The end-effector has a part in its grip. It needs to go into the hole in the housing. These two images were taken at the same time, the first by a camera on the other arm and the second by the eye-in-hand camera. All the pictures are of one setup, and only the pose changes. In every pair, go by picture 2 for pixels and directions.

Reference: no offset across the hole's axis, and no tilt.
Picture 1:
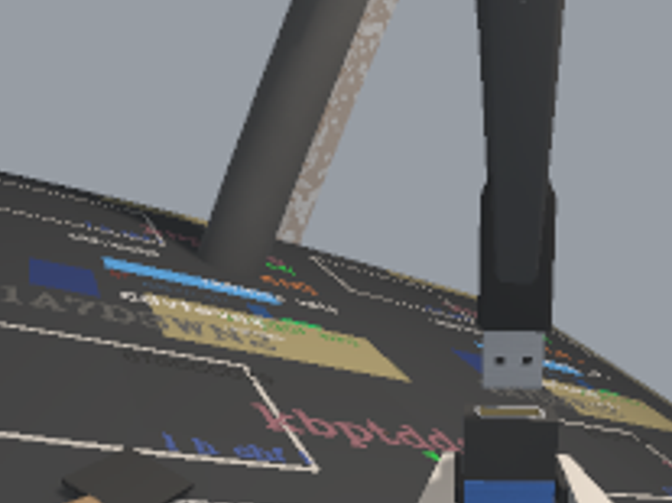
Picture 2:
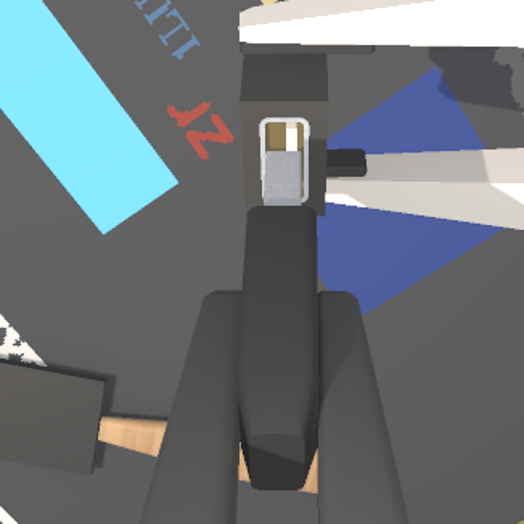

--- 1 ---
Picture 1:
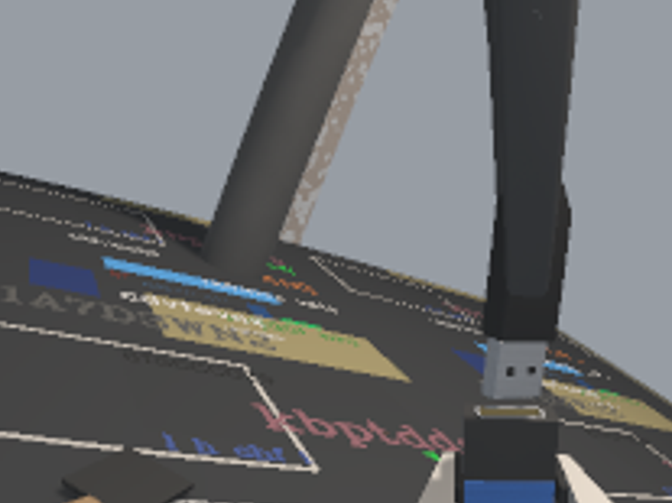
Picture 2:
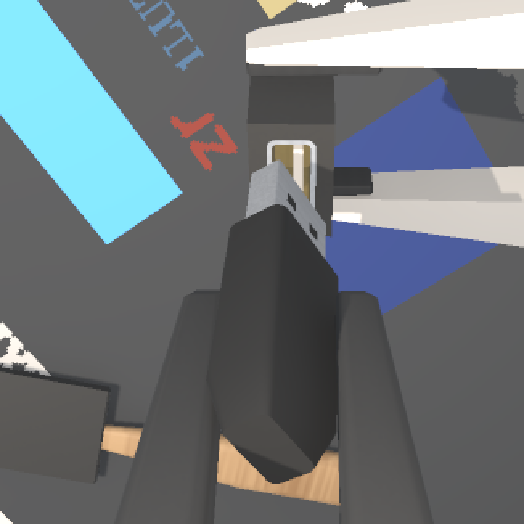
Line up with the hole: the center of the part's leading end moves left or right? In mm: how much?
0 mm
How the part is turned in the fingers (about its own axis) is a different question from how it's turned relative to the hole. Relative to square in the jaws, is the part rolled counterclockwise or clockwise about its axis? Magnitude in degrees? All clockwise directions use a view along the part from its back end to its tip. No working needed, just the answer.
32 deg counterclockwise
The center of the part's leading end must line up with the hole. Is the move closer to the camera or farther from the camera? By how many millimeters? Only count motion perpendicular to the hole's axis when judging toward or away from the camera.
0 mm
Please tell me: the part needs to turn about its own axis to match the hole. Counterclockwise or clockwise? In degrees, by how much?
32 deg clockwise
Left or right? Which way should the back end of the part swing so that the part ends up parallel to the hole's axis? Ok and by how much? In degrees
2 deg right
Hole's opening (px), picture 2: (291, 183)
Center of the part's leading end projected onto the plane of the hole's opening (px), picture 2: (289, 183)
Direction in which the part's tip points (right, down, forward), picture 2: [0.03, -0.68, 0.73]

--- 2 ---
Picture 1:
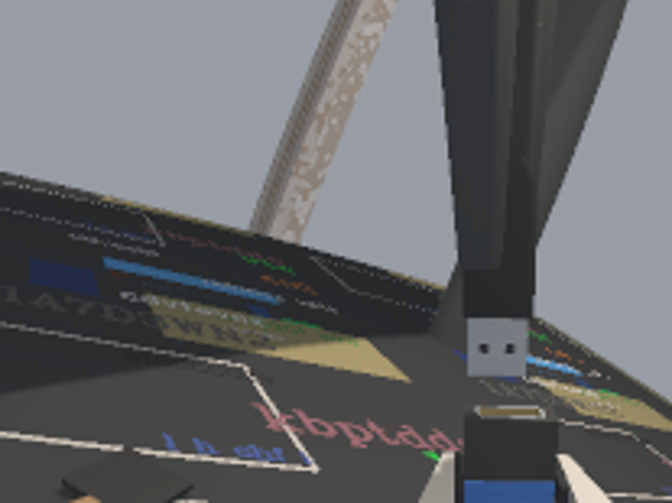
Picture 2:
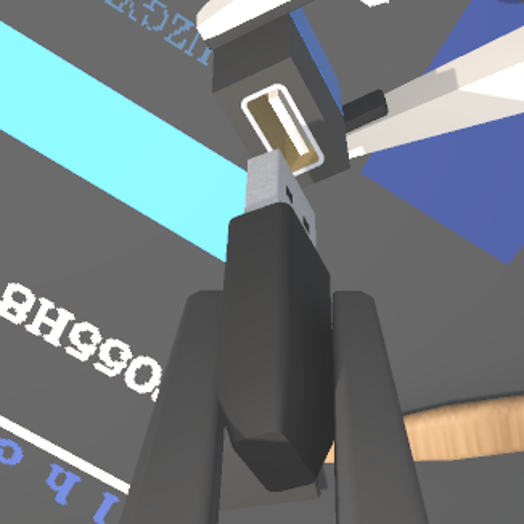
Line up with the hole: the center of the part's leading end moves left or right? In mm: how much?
1 mm right
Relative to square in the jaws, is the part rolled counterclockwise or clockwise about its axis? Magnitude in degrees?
24 deg counterclockwise
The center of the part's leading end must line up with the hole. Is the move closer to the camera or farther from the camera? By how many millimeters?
4 mm closer
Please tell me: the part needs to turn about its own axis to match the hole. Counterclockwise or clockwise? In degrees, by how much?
2 deg counterclockwise
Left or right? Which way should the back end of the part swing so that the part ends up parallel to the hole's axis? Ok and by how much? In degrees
3 deg right
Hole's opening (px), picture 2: (283, 132)
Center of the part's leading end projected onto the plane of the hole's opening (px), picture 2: (280, 155)
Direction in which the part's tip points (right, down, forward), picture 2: [0.00, -0.75, 0.67]

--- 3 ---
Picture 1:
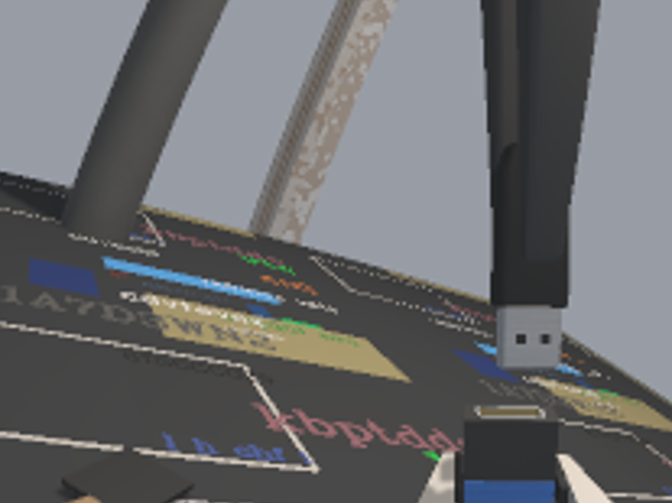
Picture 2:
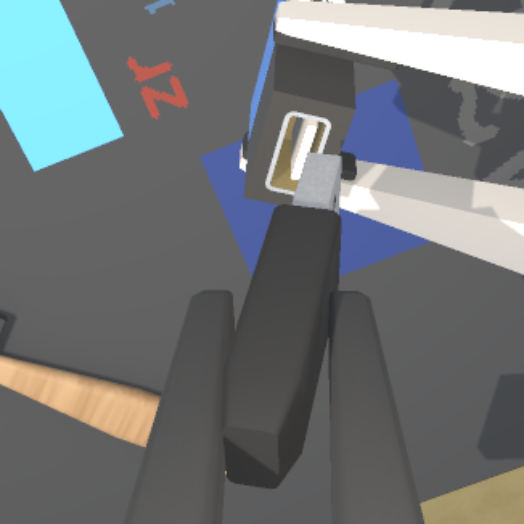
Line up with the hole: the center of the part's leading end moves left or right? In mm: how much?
4 mm left
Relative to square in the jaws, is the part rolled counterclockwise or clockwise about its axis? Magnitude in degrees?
0 deg
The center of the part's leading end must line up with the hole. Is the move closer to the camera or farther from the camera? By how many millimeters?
2 mm farther
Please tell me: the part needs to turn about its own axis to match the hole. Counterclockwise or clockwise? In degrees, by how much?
15 deg clockwise
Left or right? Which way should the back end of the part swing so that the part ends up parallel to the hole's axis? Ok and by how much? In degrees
10 deg right
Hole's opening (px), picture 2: (297, 155)
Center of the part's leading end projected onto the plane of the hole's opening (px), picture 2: (323, 143)
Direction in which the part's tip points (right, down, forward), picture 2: [0.18, -0.73, 0.66]

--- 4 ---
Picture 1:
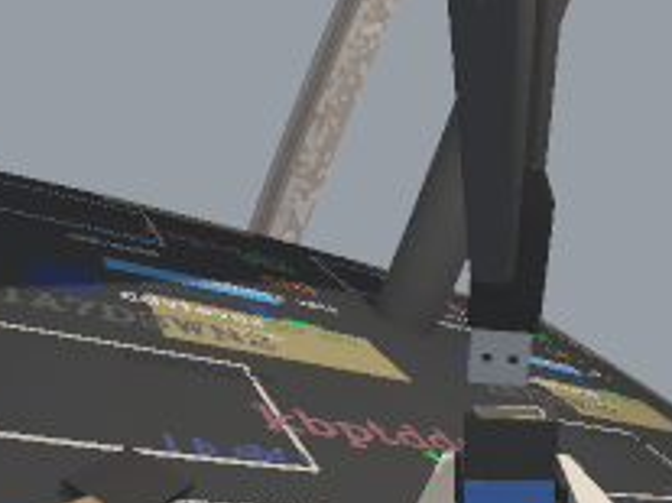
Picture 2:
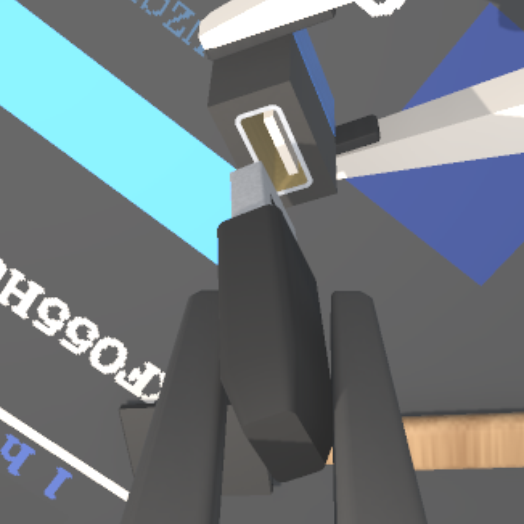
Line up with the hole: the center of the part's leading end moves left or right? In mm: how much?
1 mm right
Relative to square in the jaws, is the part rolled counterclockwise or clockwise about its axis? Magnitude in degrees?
22 deg counterclockwise
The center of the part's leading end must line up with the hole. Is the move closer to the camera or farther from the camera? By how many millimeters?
4 mm closer
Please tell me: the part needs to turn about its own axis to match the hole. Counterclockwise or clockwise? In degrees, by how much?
1 deg clockwise
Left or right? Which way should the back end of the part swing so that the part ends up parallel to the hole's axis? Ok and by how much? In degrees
4 deg left
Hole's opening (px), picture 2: (274, 152)
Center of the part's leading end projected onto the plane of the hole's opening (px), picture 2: (264, 174)
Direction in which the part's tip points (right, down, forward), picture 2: [-0.08, -0.67, 0.74]
